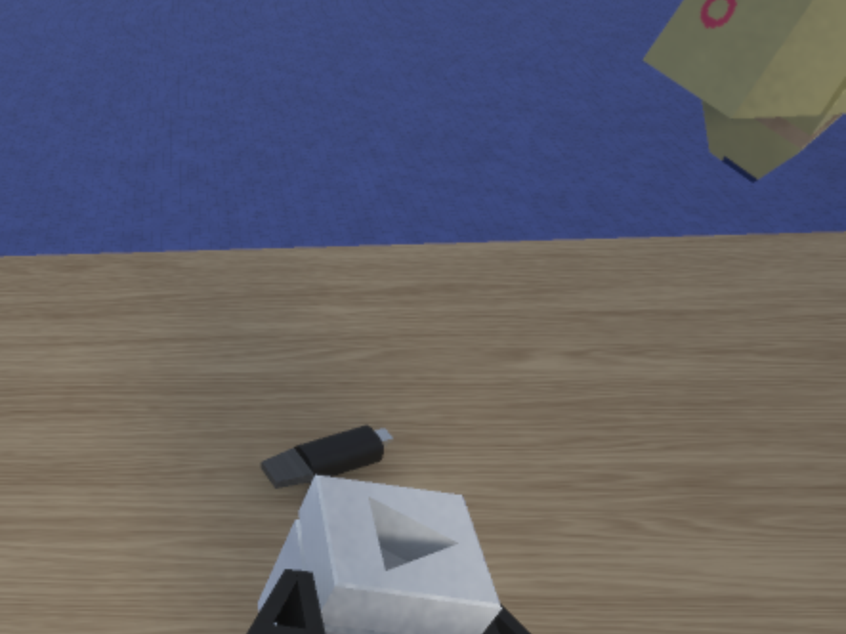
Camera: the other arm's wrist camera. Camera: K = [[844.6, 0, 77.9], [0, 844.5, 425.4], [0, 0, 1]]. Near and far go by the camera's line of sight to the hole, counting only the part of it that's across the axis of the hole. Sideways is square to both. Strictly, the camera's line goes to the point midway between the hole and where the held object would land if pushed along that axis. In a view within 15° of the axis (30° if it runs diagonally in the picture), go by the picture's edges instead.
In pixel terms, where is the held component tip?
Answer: [745, 166]

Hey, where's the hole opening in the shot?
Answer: [404, 535]

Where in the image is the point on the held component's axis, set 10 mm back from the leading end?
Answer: [825, 51]

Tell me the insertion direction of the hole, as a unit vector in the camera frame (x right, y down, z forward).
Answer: [-0.11, 0.72, 0.68]

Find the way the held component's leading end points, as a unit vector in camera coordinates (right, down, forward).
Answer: [-0.06, 0.69, 0.72]

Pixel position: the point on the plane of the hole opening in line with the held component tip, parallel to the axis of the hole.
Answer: [476, 548]

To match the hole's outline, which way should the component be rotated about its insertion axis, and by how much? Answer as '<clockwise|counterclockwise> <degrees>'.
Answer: clockwise 16.2

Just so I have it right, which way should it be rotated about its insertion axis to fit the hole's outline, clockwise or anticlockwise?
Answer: Clockwise

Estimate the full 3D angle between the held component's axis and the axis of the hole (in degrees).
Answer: 4.3 degrees
